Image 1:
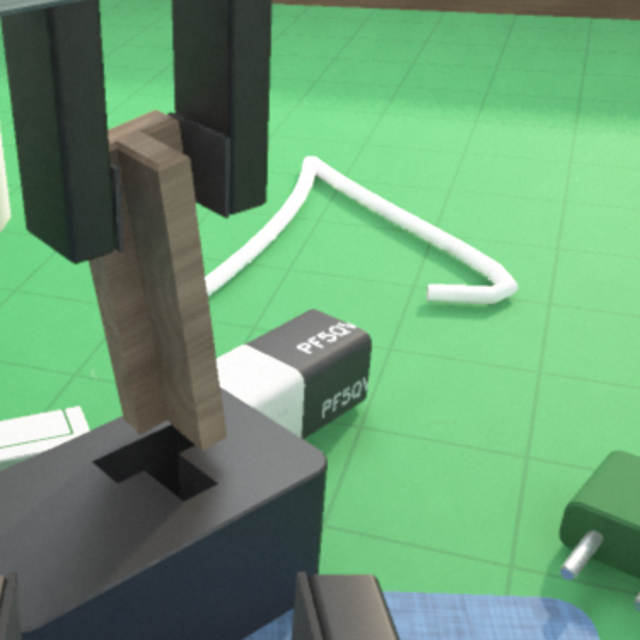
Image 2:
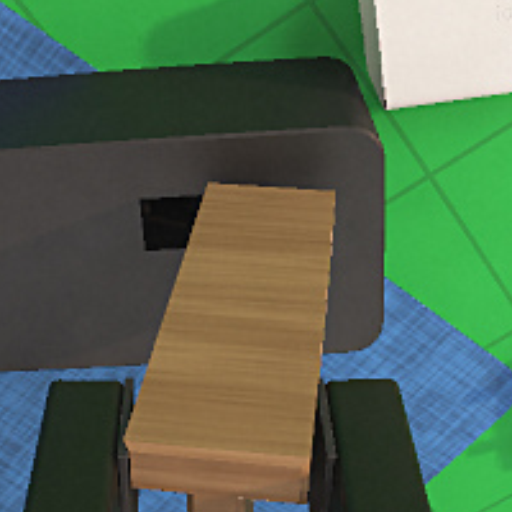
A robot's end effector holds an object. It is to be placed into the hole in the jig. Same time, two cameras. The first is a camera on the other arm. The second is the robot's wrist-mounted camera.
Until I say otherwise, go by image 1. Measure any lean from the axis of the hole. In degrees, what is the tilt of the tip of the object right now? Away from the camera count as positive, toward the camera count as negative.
+5.7°

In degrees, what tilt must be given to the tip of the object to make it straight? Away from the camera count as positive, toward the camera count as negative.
-5.7°

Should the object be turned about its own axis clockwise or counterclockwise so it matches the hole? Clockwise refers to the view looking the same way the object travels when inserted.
counterclockwise

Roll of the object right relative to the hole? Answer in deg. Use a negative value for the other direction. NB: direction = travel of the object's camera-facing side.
-4.1

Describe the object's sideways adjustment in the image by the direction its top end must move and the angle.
Right, 6.4°

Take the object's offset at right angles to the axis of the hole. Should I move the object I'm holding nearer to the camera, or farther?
I should move it nearer.

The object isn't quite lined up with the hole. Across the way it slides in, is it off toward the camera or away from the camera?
away
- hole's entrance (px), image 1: (166, 466)
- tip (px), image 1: (187, 423)
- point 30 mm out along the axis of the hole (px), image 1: (163, 363)
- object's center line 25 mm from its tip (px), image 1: (174, 345)
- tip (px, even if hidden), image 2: (270, 240)
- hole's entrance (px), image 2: (214, 256)
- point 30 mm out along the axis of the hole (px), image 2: (215, 339)
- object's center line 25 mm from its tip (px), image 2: (256, 310)
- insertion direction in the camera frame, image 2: [0.00, -0.46, 0.89]
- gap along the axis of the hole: 5.0 mm
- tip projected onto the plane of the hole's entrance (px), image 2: (268, 228)
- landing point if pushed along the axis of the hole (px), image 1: (188, 439)

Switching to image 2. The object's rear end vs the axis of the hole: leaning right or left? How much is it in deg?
left, 8.5°

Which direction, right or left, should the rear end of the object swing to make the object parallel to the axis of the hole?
right
